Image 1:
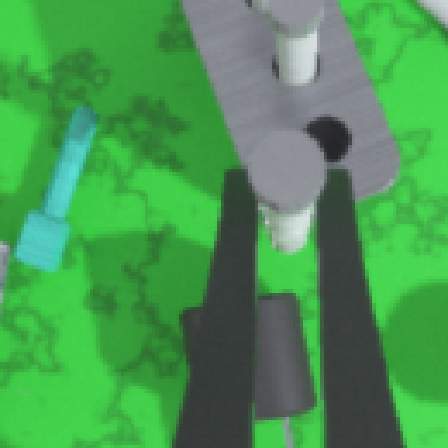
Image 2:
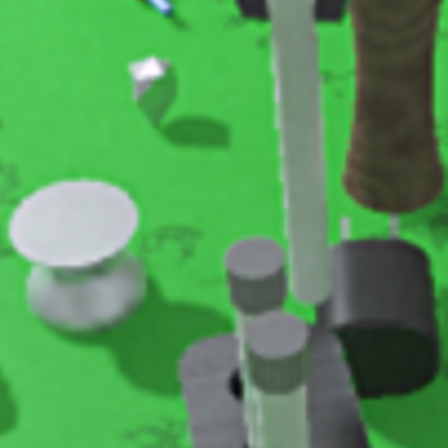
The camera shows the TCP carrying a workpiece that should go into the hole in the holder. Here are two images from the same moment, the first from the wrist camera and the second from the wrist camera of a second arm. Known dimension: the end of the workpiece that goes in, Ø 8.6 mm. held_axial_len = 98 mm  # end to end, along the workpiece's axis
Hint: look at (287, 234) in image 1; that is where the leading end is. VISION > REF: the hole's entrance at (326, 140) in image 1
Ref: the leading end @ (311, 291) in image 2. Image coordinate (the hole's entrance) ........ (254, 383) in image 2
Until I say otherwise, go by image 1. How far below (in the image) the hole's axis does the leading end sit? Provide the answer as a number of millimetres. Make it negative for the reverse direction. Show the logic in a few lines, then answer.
Leading end at (287, 234), hole at (326, 140)
Gap along the axis ≈ 6.2 mm
Pushed straight in, it lands at (287, 236)
Its miss has a component of 96.2 px down in the image
Scale that way ≈ 4.35 px/mm
Offset = 96.2 / 4.35 = 22.1 mm
Answer: 22.1
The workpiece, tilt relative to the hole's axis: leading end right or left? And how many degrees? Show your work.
Leading end at (287, 234)
50 mm back along its center line: (287, 207)
If it were straight, that would be at (283, 210)
The difference has a component of 3.5 px right
At about 5.64 px/mm, that's 3.5 / 5.64 = 0.6 mm
Its top leans asin(0.6 / 50) = 1° that way, so its leading end points left
Answer: 1 degree left
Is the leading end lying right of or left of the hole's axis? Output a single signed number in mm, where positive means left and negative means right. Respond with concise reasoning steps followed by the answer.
Leading end at (287, 234), hole at (326, 140)
Gap along the axis ≈ 6.2 mm
Pushed straight in, it lands at (287, 236)
Its miss has a component of 39.0 px left
Scale that way ≈ 4.41 px/mm
Offset = 39.0 / 4.41 = 8.8 mm
Answer: 8.8
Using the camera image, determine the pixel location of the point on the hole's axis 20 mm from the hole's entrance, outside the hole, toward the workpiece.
(328, 124)
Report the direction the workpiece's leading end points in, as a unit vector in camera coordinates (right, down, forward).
[0.00, 0.32, 0.95]
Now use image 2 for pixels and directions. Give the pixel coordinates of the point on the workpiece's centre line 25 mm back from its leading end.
(306, 206)
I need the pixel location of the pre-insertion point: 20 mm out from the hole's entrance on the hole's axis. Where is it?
(248, 317)
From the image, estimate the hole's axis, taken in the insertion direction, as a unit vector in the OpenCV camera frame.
[0.02, 0.68, 0.74]
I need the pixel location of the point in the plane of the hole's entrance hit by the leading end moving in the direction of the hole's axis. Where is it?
(312, 311)
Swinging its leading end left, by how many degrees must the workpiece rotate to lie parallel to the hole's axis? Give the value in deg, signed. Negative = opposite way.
1
